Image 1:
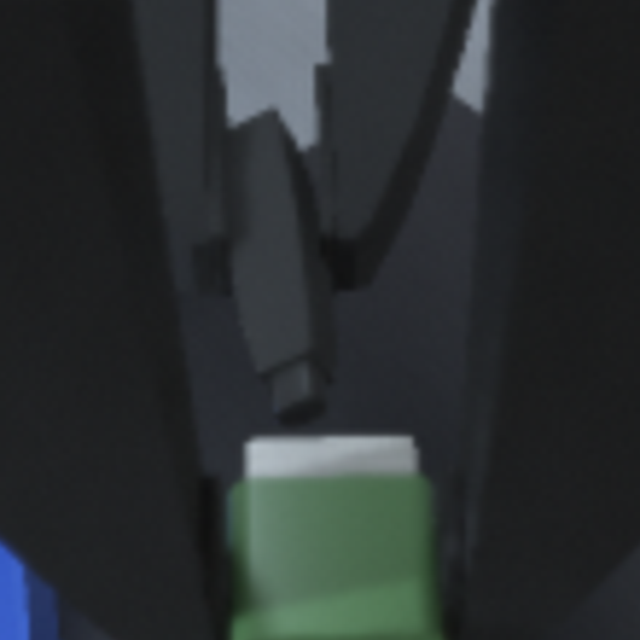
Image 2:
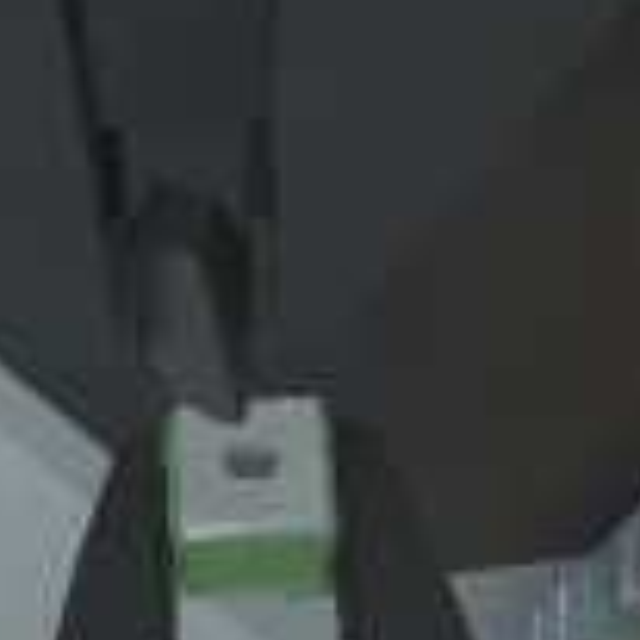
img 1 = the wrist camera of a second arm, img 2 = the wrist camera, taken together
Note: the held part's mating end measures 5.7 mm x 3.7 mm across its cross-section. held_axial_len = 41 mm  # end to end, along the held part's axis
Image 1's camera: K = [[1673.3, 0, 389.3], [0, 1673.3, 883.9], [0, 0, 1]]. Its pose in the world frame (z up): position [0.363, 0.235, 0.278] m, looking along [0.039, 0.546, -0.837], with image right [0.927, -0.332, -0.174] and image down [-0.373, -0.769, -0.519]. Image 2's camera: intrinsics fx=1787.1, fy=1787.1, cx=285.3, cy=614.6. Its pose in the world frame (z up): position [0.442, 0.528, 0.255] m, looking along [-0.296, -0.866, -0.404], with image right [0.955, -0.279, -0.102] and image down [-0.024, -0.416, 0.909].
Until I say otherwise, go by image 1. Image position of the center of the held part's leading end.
(302, 412)

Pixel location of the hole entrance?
(331, 485)

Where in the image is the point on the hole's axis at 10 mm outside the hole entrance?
(328, 408)

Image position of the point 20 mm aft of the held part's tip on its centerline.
(281, 272)

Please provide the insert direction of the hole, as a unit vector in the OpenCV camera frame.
[0.05, 0.90, -0.43]

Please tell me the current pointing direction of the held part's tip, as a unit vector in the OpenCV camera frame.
[0.14, 0.90, -0.42]

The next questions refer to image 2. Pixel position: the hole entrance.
(251, 460)

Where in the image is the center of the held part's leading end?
(224, 407)

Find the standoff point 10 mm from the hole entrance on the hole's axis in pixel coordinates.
(251, 425)

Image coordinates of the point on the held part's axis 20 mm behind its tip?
(203, 325)

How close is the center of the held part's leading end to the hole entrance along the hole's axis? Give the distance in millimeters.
11.1 mm

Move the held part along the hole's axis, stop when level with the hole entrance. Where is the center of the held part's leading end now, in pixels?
(225, 447)

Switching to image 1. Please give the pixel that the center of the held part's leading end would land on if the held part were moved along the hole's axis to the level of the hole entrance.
(304, 497)

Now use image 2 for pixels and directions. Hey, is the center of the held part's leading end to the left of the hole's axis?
Yes

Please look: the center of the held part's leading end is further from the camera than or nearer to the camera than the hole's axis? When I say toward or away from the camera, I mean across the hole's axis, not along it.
Further

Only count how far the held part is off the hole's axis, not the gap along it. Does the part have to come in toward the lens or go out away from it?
in

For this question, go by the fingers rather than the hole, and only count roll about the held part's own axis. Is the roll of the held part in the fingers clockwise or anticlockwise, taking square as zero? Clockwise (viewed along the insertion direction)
Clockwise

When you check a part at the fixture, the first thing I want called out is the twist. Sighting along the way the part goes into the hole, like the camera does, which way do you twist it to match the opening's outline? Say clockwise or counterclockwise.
counterclockwise

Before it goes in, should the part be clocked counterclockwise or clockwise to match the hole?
counterclockwise

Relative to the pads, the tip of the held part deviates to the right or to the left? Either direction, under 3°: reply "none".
Right

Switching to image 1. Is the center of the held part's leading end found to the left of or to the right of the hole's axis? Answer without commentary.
Left
